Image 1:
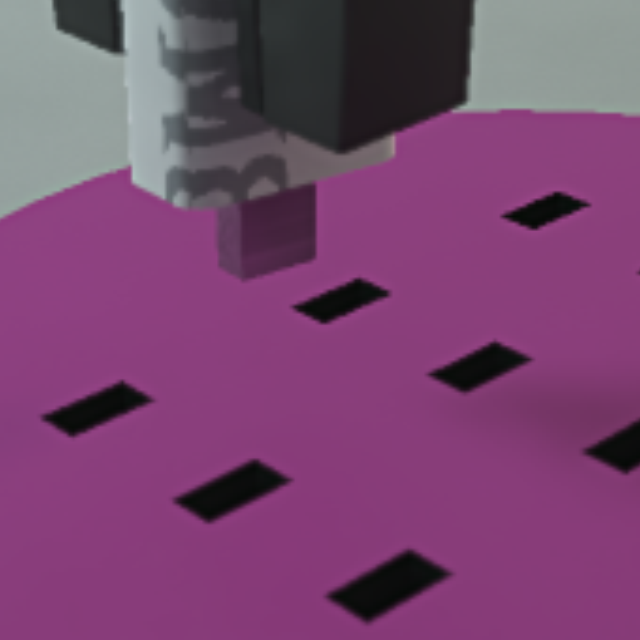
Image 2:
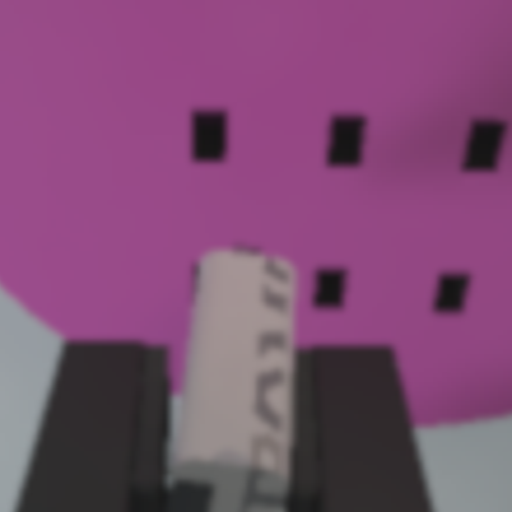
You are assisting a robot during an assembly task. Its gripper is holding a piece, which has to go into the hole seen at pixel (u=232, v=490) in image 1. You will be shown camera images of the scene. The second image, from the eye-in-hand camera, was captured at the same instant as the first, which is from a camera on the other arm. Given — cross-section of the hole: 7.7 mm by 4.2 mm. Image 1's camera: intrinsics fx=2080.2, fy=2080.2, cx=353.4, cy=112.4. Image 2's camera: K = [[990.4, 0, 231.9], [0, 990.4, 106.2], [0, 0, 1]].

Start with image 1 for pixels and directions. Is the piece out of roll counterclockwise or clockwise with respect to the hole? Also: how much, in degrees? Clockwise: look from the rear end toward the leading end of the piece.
Clockwise, 6.1°
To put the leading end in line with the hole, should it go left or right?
Left
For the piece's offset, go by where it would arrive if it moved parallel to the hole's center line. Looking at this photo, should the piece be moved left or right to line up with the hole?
It should be moved left.
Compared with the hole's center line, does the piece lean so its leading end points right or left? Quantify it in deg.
Left, 0.4°
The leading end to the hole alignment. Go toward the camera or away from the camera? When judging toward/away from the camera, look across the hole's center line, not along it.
Toward
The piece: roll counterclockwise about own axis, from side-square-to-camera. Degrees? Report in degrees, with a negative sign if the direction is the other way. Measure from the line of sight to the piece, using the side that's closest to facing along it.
34.0
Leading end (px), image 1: [267, 264]
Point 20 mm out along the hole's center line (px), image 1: [220, 228]
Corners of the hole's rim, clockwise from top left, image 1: [170, 500], [255, 458], [294, 480], [208, 524]
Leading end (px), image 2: [243, 266]
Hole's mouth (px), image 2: [329, 288]
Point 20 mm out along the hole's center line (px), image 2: [336, 423]
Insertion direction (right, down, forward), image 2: [0.04, -0.61, 0.79]
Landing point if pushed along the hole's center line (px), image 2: [245, 211]
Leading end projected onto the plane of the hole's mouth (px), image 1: [271, 368]
